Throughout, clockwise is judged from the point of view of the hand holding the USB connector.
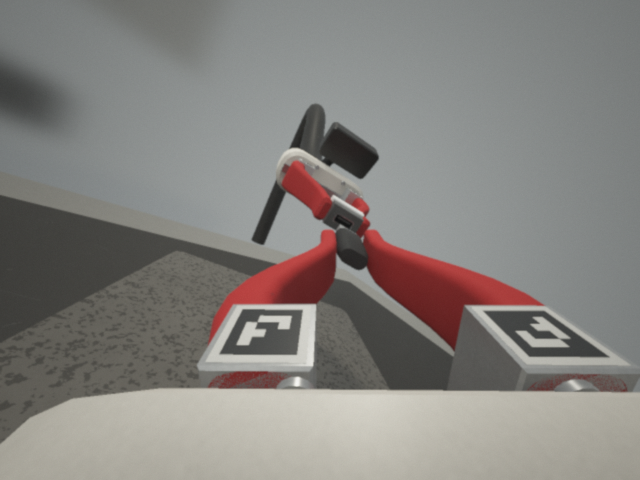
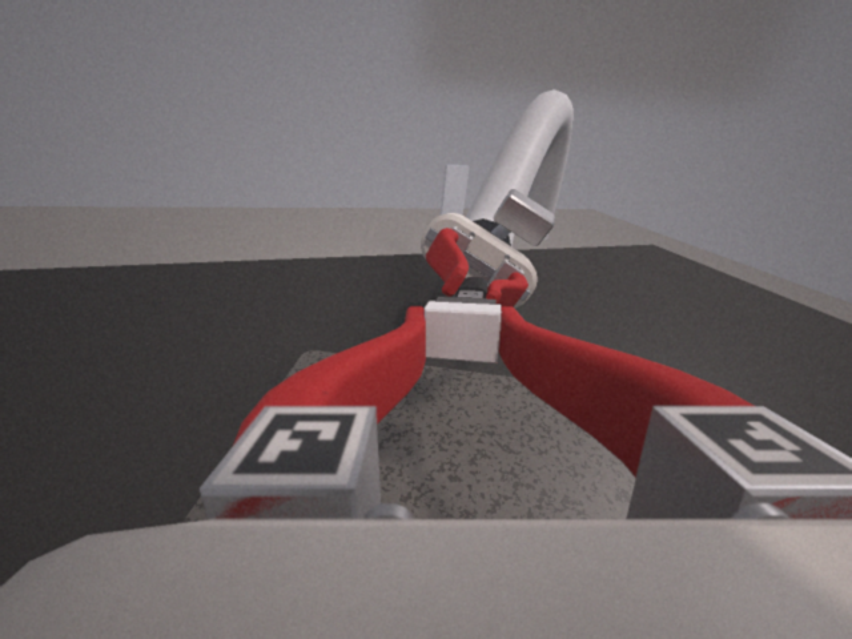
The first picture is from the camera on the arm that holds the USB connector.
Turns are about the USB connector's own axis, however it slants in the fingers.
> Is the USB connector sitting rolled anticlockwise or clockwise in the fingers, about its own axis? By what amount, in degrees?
31° clockwise

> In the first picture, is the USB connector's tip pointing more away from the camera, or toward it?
Away
